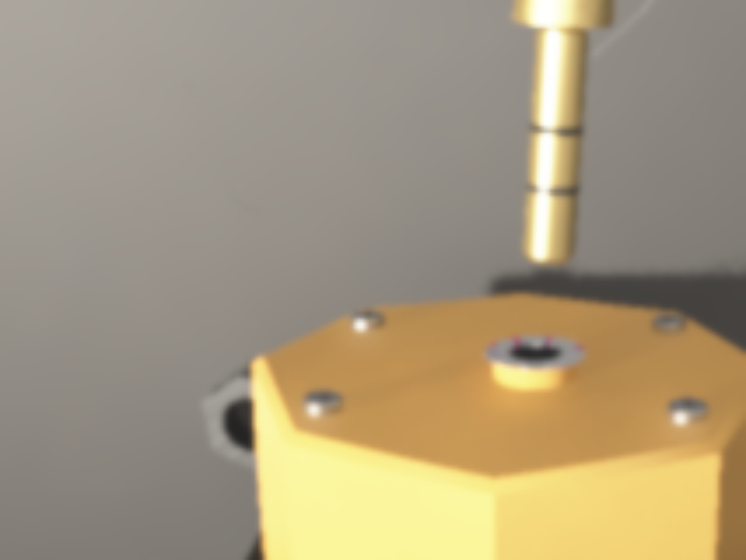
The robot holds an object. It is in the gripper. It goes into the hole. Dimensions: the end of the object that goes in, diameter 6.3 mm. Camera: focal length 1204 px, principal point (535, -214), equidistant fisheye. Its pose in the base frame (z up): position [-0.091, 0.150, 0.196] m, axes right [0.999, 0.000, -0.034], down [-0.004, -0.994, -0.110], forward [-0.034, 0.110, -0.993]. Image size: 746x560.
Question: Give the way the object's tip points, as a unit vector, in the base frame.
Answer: [-0.06, -1.00, 0.03]
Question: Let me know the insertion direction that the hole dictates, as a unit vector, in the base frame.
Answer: [0.00, -1.00, 0.00]
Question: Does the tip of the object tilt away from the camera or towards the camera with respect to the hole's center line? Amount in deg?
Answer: 2° towards
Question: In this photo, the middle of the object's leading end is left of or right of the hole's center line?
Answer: Right
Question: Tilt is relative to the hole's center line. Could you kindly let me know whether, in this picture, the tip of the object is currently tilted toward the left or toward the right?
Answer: The tip is tilted toward the left.
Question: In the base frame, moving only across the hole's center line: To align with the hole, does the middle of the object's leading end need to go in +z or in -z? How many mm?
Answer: 1.7 mm -z
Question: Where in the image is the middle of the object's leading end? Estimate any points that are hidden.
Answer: (548, 259)
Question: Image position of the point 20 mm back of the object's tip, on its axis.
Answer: (558, 103)
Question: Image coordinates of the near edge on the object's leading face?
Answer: (548, 264)
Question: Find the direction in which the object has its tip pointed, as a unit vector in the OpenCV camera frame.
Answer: [-0.06, 0.99, -0.14]
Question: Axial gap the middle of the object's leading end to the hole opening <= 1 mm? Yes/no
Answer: No
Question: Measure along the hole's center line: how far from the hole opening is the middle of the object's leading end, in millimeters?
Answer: 13.3 mm
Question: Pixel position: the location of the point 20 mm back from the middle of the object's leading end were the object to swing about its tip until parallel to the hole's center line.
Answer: (548, 104)
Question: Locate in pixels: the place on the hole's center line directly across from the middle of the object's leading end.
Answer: (535, 256)
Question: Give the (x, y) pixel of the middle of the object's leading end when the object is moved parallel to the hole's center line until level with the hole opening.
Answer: (548, 357)
